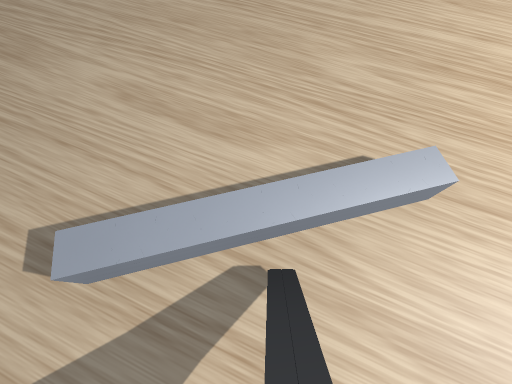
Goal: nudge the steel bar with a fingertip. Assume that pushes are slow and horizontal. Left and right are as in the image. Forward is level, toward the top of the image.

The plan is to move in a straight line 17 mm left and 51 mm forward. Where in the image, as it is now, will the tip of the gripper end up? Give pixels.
[249, 185]

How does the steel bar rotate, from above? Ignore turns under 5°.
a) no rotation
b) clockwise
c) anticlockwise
b

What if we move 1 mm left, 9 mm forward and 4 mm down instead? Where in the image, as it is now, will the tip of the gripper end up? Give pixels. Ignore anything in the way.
[276, 257]

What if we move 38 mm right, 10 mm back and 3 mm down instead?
[355, 294]

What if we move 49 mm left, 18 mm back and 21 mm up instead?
[166, 314]

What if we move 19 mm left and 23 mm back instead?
[243, 325]
